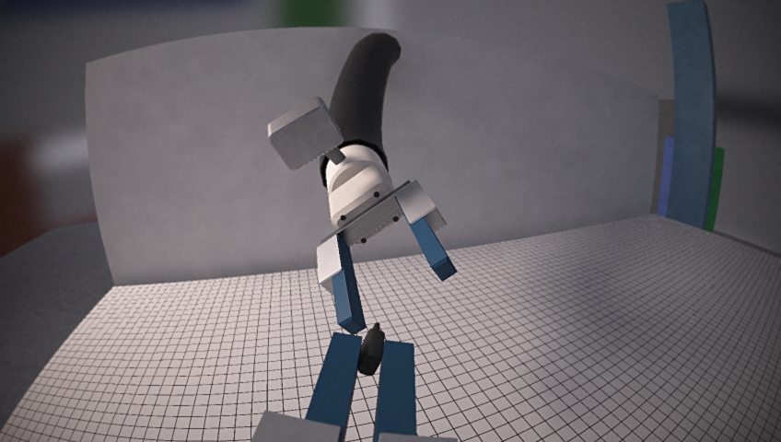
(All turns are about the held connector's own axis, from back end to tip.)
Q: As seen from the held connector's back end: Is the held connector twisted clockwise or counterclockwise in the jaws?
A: Clockwise
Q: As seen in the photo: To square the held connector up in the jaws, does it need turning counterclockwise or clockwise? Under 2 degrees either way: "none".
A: Counterclockwise
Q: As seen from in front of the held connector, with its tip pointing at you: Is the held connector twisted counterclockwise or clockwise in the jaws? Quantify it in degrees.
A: 15 degrees counterclockwise
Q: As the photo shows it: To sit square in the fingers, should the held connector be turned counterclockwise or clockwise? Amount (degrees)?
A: 15 degrees counterclockwise
